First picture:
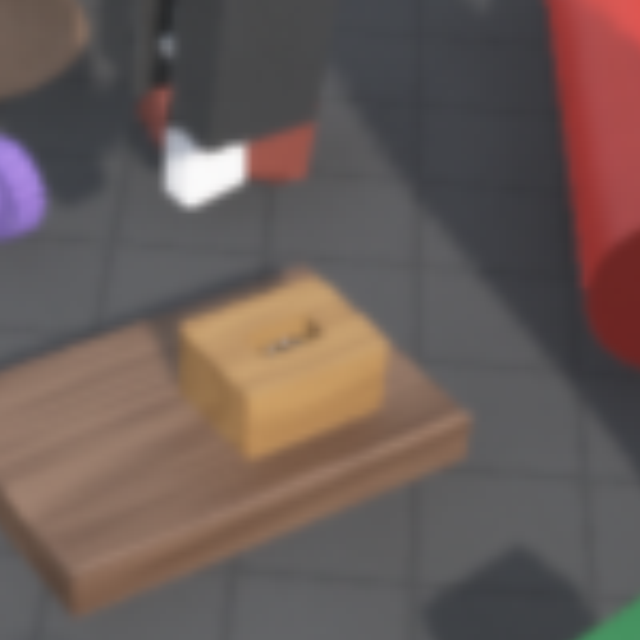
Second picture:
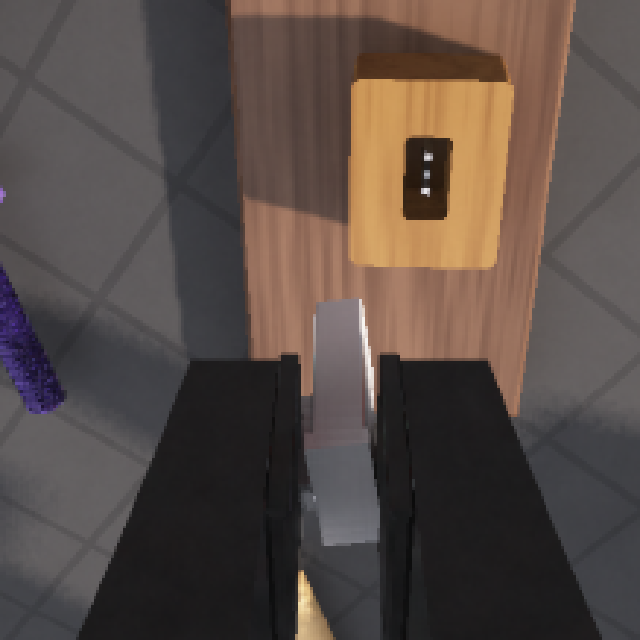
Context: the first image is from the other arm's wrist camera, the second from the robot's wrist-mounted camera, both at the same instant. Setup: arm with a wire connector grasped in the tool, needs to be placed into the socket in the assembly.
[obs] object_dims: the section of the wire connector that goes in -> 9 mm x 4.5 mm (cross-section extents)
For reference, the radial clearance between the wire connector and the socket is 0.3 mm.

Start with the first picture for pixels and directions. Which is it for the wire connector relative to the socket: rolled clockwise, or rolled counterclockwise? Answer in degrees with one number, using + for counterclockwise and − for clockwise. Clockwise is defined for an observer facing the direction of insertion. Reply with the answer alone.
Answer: 8
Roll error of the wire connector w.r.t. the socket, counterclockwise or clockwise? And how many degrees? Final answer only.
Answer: 8° counterclockwise
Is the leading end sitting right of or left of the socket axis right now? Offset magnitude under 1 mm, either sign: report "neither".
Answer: Left
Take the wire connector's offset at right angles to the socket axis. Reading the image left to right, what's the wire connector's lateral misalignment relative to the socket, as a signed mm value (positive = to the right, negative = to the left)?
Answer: -11.0 mm
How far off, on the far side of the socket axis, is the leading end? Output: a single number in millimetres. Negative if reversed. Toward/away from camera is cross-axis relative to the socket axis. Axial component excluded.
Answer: 2.1
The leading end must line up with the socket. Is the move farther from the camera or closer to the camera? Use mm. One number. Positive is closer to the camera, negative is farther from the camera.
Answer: 2.1
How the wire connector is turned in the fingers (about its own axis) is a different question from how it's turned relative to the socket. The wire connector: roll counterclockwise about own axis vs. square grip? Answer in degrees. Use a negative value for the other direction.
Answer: 8
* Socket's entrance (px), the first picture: x=284, y=334
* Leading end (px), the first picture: x=204, y=184
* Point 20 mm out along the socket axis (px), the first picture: x=293, y=204
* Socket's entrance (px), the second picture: x=426, y=179
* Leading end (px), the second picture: x=344, y=338
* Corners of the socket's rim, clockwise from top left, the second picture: x=405, y=136, x=453, y=137, x=447, y=220, x=402, y=219
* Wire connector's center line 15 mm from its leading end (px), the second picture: x=345, y=437
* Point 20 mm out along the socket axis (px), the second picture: x=431, y=264
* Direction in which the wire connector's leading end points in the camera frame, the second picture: [0.00, -0.62, 0.79]
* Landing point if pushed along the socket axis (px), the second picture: x=353, y=242
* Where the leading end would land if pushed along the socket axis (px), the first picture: x=198, y=320
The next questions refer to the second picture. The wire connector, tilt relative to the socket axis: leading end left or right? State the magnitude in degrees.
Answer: 3° left
